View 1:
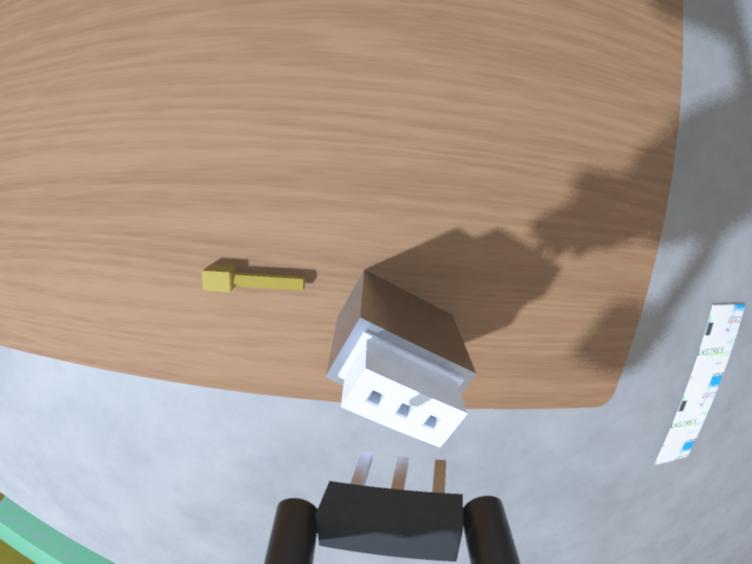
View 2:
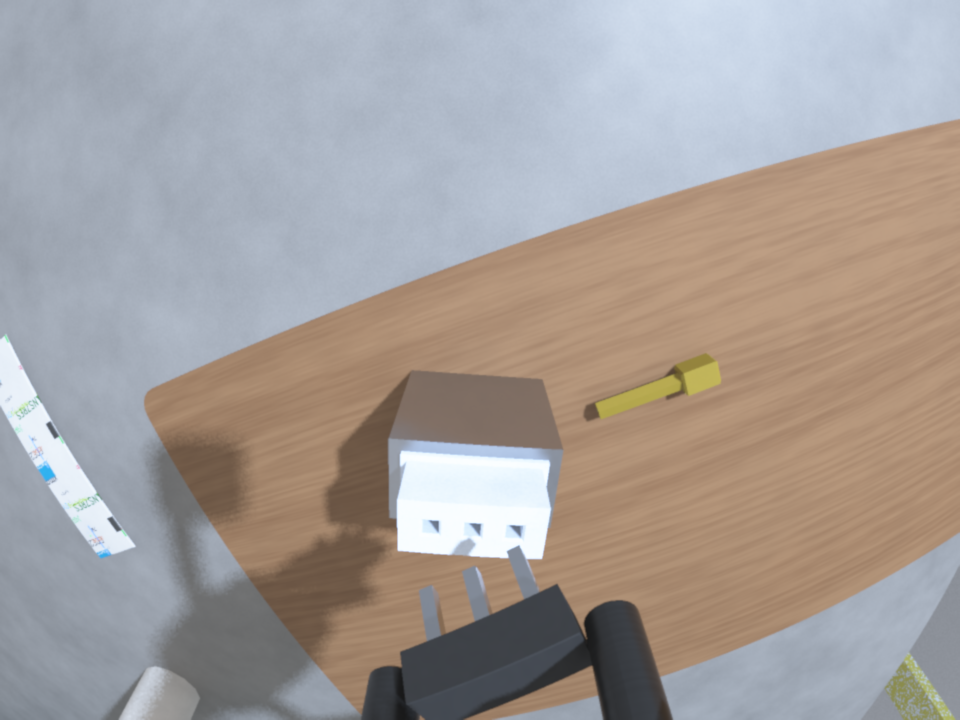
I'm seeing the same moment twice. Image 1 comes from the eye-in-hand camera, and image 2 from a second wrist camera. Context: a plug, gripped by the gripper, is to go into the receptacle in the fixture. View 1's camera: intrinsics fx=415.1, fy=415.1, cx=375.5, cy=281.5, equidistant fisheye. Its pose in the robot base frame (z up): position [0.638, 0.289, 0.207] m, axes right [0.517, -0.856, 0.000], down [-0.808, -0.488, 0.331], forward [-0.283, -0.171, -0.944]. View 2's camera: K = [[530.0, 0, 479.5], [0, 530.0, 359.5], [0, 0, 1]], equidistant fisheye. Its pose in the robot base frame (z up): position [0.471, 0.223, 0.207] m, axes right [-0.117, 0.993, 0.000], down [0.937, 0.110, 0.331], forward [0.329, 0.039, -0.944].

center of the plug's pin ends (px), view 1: (403, 461)
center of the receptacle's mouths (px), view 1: (405, 411)
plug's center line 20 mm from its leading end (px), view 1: (395, 502)
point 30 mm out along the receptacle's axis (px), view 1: (411, 469)
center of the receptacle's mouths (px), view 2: (472, 531)
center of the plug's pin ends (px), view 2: (471, 572)
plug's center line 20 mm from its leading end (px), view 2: (488, 632)
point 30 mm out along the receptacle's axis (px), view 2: (470, 605)
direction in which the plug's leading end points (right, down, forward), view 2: [-0.19, -0.34, 0.92]
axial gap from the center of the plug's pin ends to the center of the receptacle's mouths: 22.5 mm
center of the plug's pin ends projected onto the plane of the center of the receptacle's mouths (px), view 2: (472, 519)
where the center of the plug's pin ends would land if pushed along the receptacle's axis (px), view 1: (399, 419)
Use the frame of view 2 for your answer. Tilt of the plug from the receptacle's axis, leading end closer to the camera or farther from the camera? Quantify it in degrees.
1° closer
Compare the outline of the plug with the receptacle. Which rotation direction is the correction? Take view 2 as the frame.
Clockwise
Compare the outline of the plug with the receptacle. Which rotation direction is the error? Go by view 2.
Counterclockwise
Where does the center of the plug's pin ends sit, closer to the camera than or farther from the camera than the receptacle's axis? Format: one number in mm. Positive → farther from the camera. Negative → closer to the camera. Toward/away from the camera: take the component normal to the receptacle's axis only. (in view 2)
-4.2
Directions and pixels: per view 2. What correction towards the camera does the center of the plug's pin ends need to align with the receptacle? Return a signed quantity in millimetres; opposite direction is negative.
-4.2
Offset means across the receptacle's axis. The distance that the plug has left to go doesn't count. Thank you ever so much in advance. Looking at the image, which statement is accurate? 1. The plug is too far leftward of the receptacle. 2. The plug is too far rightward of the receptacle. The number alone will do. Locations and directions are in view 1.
1
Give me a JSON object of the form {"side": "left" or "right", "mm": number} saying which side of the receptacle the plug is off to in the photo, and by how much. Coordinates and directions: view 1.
{"side": "left", "mm": 2.2}
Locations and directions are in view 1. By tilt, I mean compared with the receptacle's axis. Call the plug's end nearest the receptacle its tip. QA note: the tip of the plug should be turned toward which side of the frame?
Left
